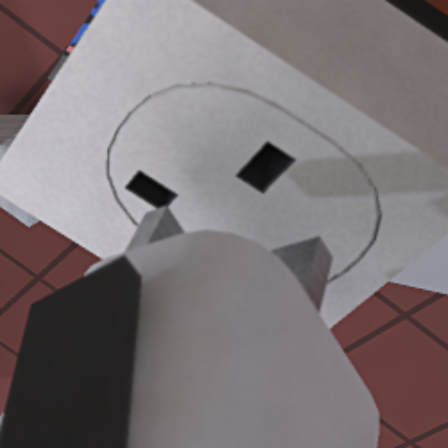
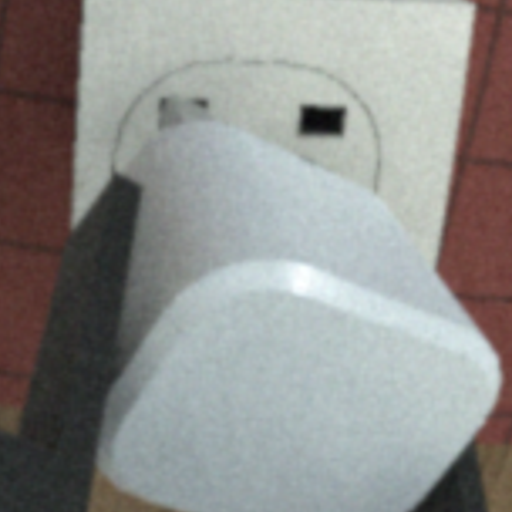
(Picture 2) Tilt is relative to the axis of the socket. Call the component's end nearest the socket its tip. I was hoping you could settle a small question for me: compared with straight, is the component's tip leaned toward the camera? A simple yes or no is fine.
Yes
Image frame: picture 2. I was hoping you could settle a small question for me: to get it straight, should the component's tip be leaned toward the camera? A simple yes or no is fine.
No
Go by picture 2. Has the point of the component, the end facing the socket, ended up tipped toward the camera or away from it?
Toward the camera
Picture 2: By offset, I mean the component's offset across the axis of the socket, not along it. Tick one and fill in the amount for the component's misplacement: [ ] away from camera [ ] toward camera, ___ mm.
Toward camera, 2.4 mm
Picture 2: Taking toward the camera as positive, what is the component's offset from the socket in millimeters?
2.4 mm
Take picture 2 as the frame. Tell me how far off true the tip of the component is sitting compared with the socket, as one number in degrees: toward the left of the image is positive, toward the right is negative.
3°
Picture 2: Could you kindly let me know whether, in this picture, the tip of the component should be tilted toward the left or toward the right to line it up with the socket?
The tip should be tilted toward the right.
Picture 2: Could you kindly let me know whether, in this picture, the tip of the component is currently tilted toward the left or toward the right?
The tip is tilted toward the left.
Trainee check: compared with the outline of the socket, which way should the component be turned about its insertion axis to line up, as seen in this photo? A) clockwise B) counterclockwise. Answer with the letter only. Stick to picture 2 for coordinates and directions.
B
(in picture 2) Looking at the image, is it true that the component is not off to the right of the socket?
Yes
